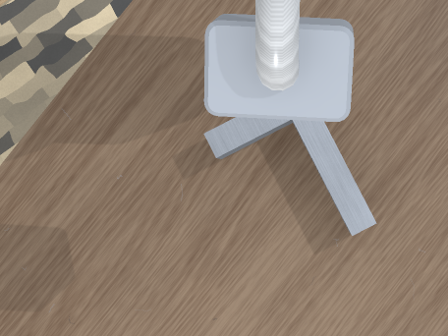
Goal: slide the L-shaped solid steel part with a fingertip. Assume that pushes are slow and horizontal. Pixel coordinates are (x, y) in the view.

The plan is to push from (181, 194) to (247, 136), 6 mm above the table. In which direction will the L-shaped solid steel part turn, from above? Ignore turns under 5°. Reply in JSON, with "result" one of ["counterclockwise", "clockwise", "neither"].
{"result": "clockwise"}
